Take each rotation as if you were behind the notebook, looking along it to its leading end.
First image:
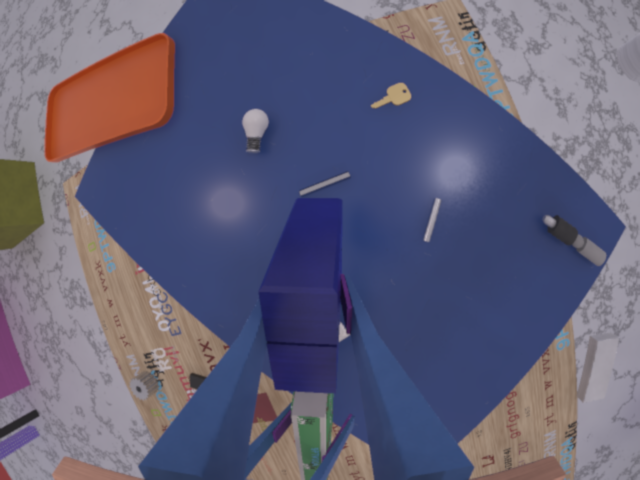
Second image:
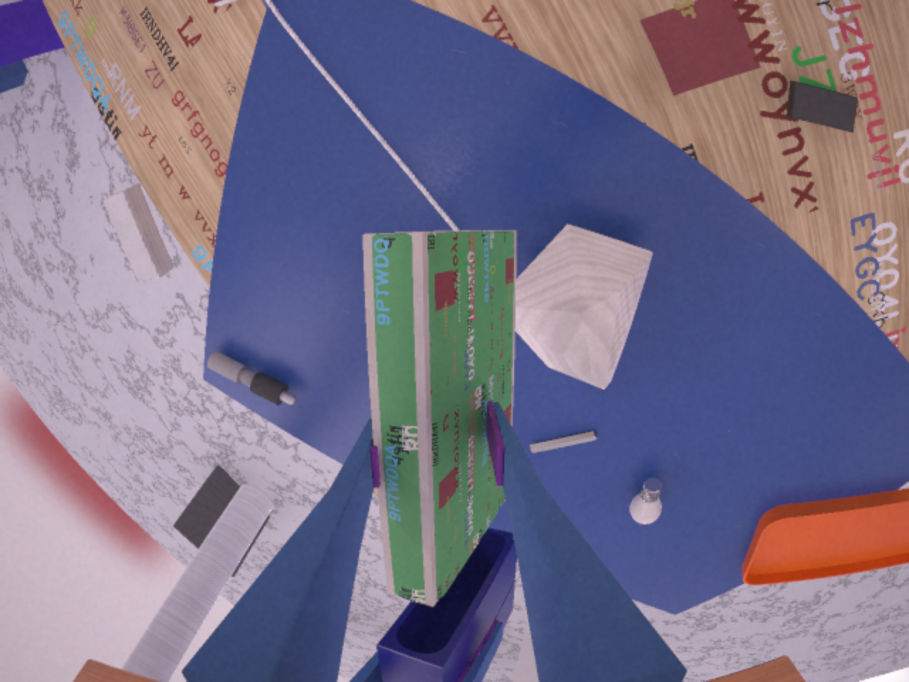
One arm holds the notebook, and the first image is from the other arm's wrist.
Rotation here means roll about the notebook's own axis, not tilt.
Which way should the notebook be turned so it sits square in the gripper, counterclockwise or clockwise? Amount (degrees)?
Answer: counterclockwise, 25°
